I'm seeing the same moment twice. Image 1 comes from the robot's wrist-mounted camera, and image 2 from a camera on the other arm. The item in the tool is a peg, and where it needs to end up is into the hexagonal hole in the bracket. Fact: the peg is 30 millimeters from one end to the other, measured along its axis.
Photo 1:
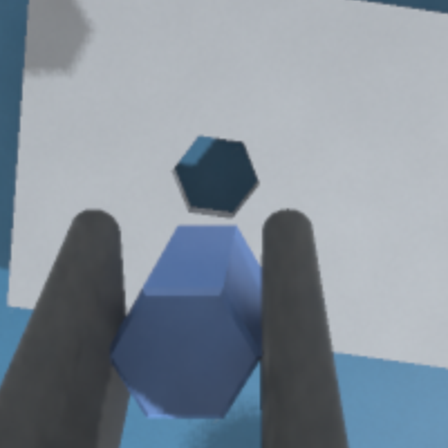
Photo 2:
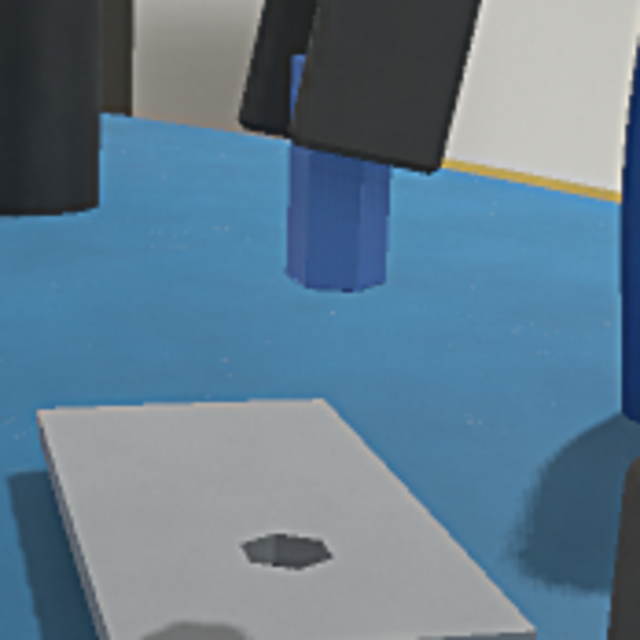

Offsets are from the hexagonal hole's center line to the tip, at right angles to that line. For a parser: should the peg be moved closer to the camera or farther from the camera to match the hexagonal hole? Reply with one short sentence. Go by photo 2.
It should be moved closer to the camera.
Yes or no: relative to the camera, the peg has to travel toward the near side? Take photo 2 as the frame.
Yes
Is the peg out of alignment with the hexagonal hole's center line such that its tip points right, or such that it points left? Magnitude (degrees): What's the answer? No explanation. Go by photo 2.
1 degree right
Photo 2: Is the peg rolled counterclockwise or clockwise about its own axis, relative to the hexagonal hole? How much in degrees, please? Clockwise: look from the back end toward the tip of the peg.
8 degrees counterclockwise
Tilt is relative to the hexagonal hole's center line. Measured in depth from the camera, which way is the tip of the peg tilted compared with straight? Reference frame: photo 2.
Away from the camera
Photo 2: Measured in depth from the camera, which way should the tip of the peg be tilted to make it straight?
Toward the camera
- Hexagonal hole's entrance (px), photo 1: (215, 177)
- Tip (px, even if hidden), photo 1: (208, 273)
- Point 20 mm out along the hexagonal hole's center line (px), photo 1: (211, 201)
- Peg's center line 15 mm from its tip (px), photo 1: (197, 309)
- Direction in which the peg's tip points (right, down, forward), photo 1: [0.05, -0.29, 0.95]
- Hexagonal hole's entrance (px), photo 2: (286, 551)
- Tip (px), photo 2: (335, 281)
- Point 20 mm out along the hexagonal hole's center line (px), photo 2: (293, 411)
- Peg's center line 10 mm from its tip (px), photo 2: (338, 206)
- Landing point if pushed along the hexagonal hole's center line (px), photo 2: (321, 546)
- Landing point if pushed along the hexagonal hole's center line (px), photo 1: (216, 211)
